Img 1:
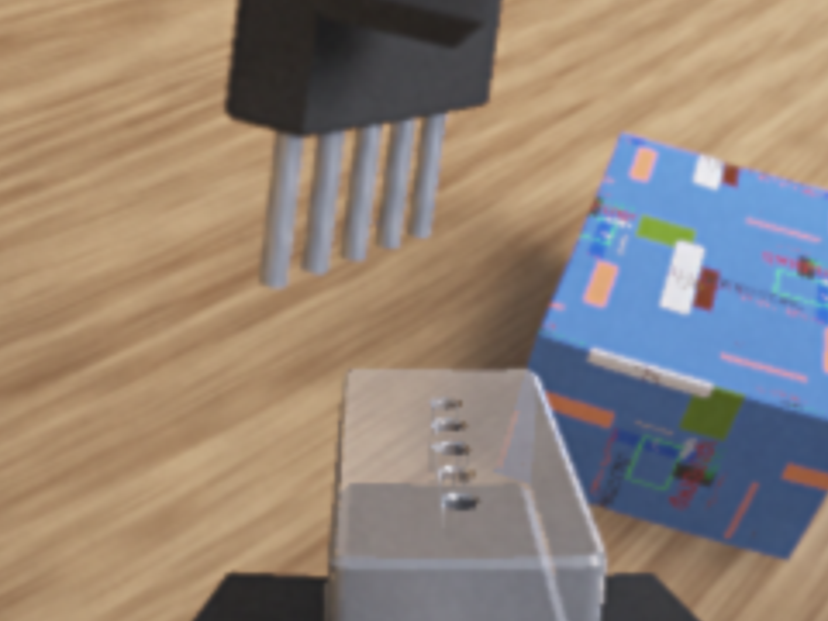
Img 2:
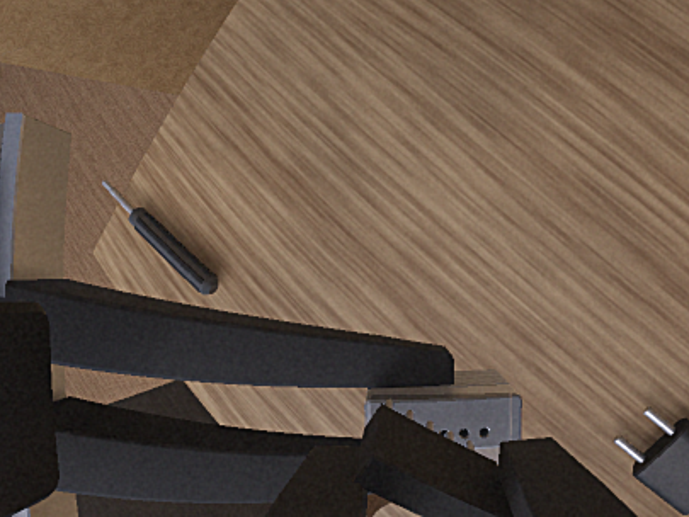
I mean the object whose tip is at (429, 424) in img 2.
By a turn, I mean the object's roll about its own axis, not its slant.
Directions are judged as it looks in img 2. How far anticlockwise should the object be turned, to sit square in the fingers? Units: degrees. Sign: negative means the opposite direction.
+31
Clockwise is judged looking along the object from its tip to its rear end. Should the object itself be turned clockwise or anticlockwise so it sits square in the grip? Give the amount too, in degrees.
31 deg clockwise
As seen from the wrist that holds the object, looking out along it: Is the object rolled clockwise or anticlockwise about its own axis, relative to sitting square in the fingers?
Clockwise
